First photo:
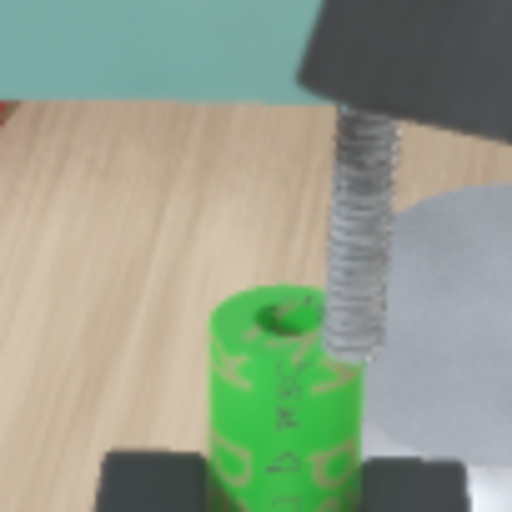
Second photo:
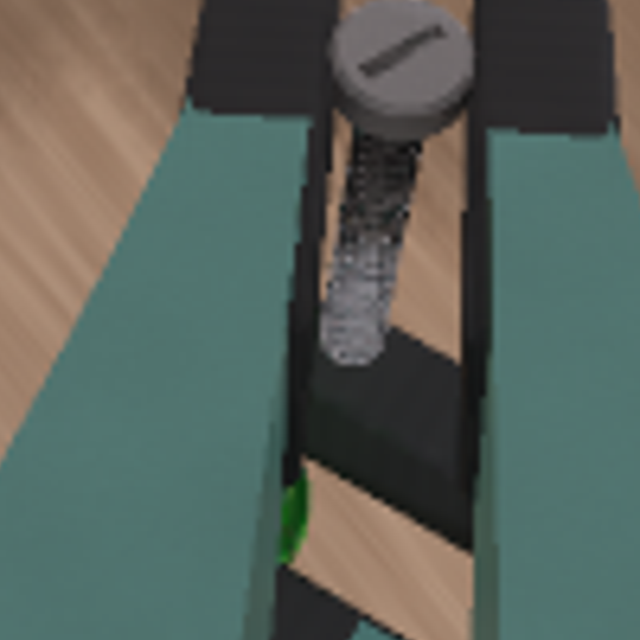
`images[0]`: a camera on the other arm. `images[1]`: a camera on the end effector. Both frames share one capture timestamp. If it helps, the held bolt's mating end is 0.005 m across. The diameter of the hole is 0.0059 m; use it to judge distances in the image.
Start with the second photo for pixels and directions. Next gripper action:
Tilt the held bolt's rear end 3 degrees left, pivoting on its tip. Move the held bolt 10.6 mm left. Then slide it straight in.
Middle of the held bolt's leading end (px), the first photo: (351, 347)
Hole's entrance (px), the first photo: (287, 319)
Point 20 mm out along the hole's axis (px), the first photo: (293, 98)
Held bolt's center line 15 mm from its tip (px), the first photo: (364, 180)
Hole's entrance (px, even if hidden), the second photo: (211, 346)
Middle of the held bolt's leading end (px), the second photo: (351, 337)
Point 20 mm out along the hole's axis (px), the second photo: (209, 206)
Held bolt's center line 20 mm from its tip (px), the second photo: (377, 197)
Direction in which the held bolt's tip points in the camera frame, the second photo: [-0.08, 0.67, 0.74]
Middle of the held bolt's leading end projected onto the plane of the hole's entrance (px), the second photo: (350, 354)
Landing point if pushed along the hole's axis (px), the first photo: (350, 376)
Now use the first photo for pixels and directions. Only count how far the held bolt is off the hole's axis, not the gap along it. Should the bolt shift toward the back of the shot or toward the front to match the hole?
Toward the back
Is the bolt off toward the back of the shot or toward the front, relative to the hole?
Toward the front
